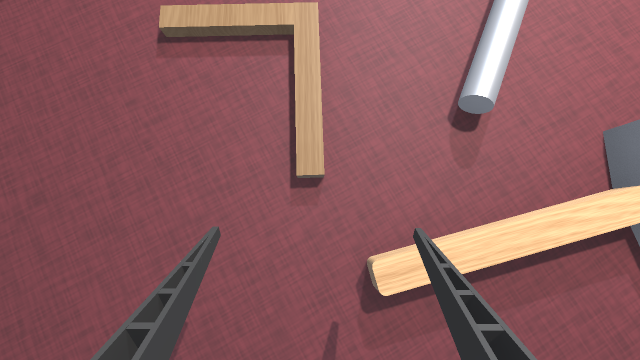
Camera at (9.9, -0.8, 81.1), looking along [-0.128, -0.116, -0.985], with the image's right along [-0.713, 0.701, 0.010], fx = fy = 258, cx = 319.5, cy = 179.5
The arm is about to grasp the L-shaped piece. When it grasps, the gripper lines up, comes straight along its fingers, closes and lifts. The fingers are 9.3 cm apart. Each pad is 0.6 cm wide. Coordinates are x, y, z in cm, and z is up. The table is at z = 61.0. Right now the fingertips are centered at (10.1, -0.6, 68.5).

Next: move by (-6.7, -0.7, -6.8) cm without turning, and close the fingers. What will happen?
A finger hits the L-shaped piece on the way in.

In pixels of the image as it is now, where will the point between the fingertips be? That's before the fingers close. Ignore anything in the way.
(372, 160)
